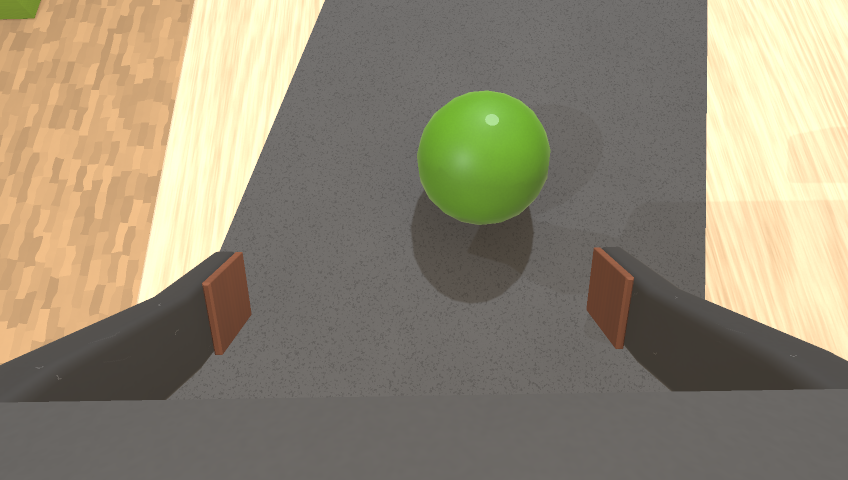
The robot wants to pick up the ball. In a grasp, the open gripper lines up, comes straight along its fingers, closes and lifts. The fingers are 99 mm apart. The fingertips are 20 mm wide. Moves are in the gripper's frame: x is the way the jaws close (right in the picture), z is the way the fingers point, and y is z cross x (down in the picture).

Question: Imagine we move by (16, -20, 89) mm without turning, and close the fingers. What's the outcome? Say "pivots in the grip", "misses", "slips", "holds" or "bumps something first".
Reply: holds

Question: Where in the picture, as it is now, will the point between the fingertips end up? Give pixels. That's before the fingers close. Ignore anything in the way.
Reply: (452, 162)

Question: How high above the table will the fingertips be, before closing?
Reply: 39 mm
